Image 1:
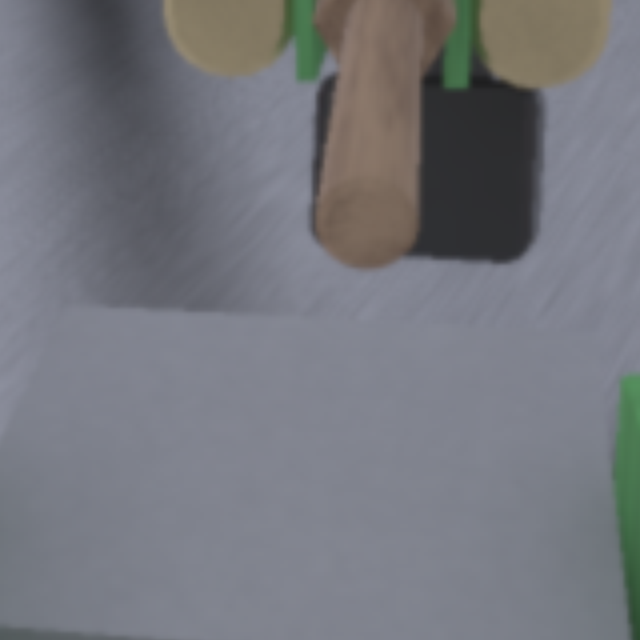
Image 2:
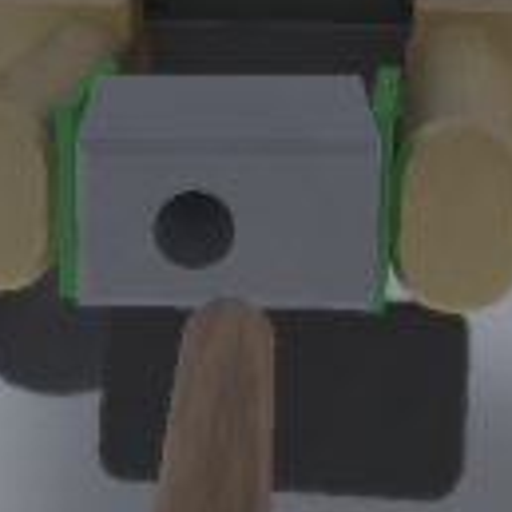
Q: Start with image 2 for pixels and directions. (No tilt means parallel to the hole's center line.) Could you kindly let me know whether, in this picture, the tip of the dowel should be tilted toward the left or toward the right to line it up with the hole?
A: The tip should be tilted toward the left.

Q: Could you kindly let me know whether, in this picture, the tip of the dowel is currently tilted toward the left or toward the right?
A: The tip is tilted toward the right.

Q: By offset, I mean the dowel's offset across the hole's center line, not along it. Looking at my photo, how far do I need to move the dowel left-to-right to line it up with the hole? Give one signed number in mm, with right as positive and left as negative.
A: -3.0 mm

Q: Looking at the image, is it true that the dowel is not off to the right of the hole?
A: No
